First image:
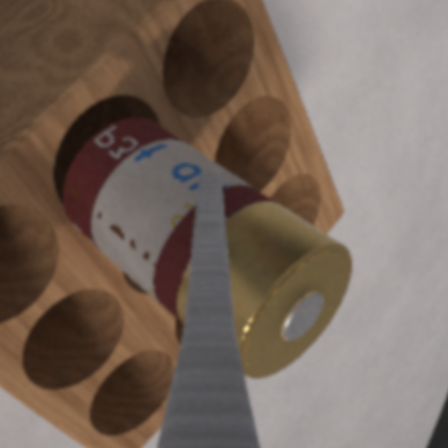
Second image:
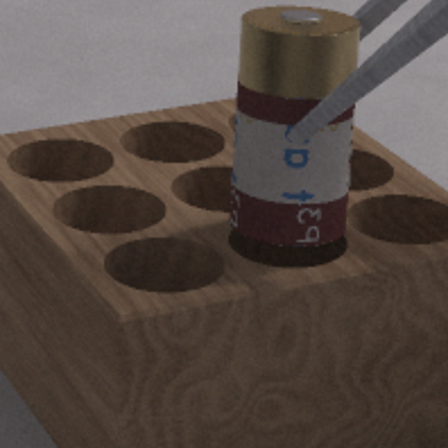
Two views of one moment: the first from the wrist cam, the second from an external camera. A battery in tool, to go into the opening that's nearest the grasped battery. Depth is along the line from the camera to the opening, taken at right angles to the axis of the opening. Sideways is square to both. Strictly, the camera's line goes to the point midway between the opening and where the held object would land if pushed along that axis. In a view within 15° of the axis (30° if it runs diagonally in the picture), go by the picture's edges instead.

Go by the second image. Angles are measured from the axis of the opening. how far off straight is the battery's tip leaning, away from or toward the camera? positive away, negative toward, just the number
-6°
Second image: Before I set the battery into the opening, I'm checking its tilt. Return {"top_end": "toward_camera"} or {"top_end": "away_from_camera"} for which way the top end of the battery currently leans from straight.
{"top_end": "away_from_camera"}
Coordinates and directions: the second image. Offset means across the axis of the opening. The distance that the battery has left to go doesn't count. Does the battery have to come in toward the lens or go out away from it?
in
